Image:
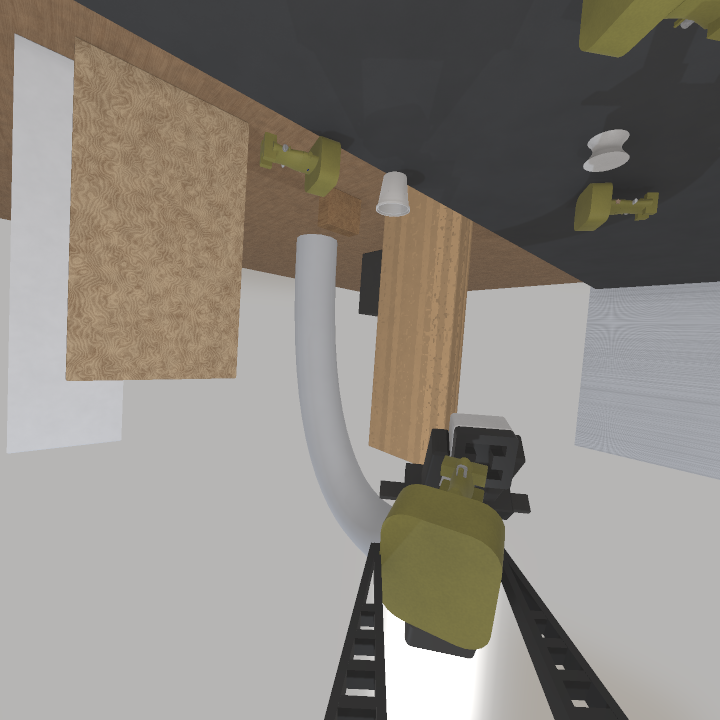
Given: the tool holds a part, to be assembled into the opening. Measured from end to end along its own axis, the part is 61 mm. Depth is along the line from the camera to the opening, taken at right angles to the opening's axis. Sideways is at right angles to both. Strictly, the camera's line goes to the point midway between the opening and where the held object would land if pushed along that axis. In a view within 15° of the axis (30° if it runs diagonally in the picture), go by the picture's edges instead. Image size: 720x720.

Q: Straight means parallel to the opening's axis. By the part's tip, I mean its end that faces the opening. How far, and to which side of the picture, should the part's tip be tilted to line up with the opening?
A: 16.4° to the left
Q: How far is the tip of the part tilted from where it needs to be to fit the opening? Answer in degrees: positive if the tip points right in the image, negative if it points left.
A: +16.4°
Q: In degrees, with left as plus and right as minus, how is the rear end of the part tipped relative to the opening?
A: +16.4°
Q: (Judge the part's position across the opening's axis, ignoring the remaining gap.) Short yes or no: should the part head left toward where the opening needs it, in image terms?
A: No
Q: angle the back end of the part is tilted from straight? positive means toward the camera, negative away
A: +7.9°
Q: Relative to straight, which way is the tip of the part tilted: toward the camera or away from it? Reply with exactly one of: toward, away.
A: away
